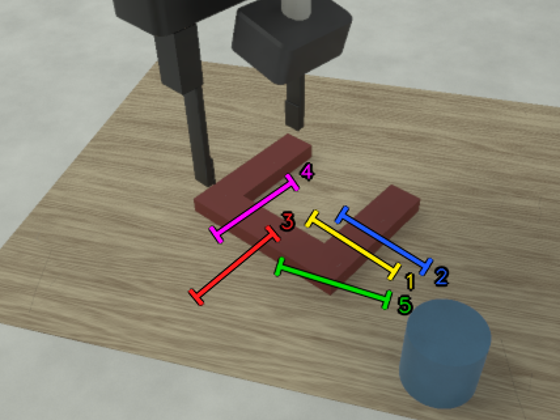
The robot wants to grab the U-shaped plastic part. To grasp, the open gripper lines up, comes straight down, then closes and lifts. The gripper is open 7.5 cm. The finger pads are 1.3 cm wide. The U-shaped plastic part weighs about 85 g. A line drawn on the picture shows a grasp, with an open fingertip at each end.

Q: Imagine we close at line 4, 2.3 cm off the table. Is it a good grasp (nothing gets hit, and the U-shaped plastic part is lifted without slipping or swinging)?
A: No.
